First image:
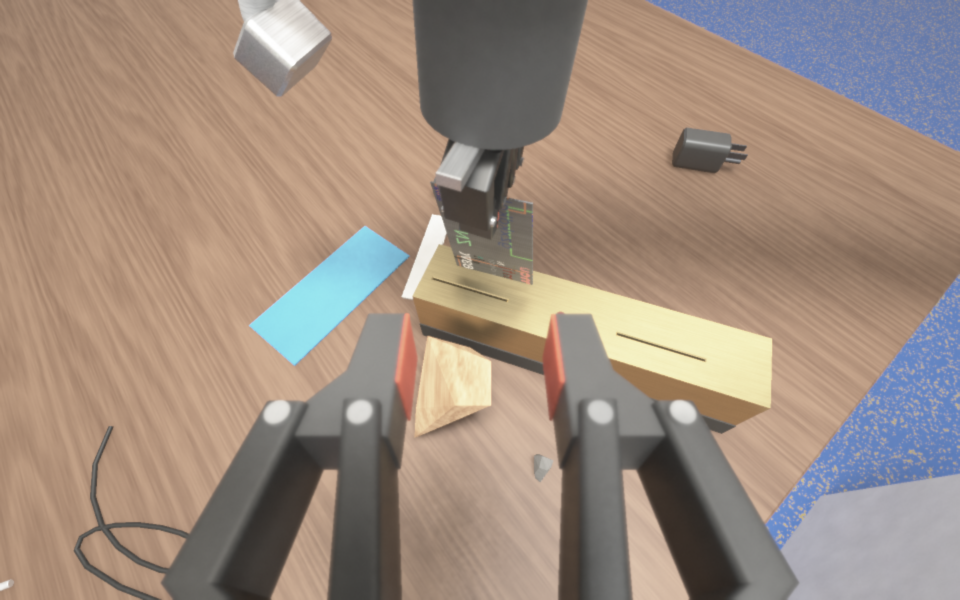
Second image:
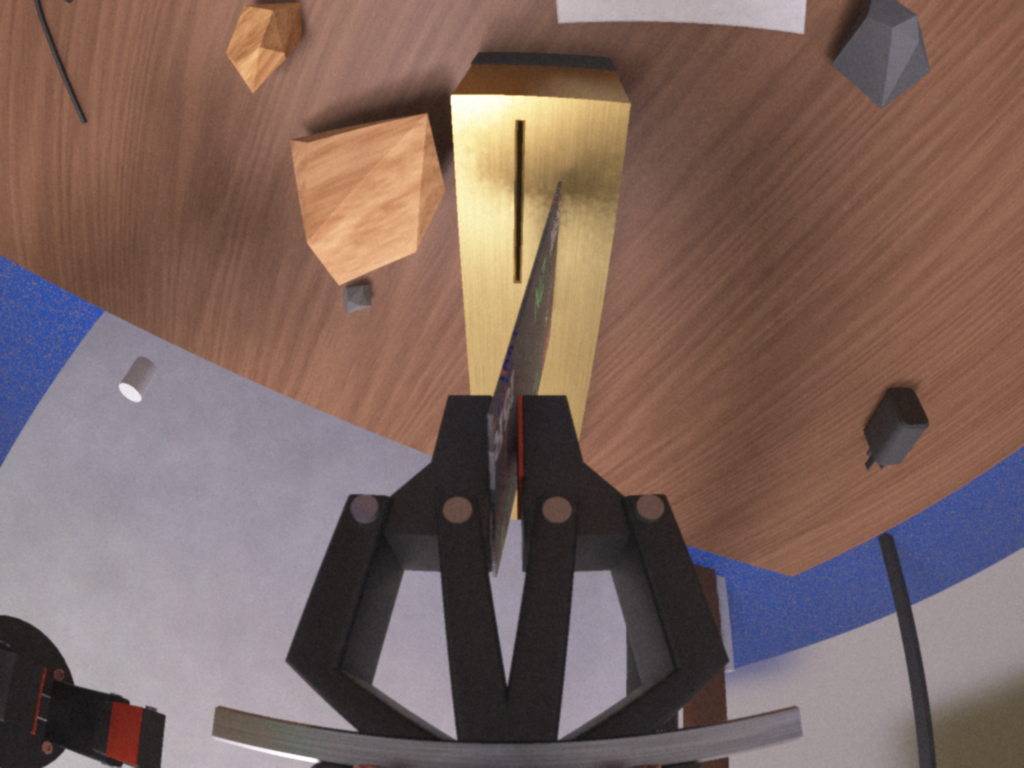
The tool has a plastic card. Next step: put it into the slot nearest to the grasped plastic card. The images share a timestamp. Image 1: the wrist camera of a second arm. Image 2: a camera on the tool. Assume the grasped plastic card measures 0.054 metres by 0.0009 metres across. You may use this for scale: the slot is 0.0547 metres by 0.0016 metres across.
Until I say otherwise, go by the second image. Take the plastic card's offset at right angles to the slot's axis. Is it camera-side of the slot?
No.
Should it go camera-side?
Yes.
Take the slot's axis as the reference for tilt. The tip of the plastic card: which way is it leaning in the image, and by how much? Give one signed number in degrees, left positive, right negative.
-7°
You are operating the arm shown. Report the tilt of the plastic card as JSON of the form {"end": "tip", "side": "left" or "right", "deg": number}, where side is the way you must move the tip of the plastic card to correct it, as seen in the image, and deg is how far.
{"end": "tip", "side": "left", "deg": 7}
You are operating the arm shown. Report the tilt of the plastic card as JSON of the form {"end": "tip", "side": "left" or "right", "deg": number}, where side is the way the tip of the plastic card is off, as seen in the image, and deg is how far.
{"end": "tip", "side": "right", "deg": 7}
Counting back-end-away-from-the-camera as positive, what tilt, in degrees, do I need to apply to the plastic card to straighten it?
3 degrees
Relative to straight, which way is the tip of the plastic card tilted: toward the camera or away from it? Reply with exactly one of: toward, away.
away
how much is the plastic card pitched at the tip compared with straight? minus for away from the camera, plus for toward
-3°
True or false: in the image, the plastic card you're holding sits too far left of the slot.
False
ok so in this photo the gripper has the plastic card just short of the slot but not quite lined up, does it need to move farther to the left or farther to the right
farther to the left
